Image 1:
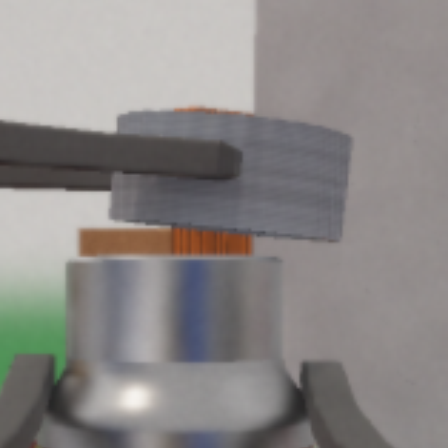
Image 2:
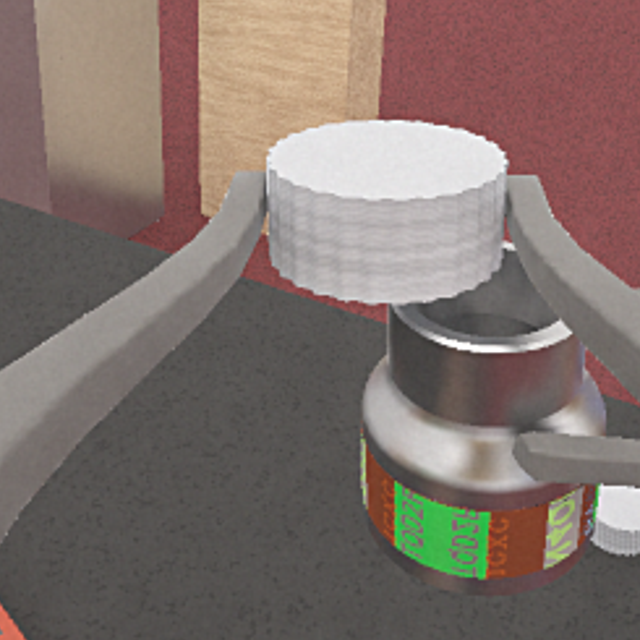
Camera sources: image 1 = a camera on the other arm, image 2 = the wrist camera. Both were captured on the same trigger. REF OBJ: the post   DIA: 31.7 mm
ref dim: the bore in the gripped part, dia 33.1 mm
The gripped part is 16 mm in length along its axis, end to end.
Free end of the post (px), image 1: (175, 258)
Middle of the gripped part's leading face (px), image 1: (224, 230)
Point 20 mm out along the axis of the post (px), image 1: (174, 119)
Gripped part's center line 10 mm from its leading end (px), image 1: (230, 167)
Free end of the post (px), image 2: (488, 288)
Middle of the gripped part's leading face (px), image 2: (385, 250)
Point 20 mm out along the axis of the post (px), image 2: (494, 175)
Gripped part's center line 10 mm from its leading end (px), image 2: (386, 191)
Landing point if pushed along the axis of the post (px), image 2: (385, 277)
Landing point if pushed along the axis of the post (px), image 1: (224, 262)
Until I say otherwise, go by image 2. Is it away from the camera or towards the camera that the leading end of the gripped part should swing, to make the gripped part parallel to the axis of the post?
Away
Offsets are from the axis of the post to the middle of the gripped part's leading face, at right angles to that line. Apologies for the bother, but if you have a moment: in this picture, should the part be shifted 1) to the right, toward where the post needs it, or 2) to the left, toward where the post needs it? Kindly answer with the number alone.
1
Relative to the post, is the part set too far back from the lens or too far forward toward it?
Too far back from the lens, 2.5 mm.
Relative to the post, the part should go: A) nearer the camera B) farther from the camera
A
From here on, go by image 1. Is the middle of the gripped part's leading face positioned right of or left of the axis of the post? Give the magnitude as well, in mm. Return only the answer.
Right, 7.5 mm
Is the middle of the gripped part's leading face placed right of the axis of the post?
Yes
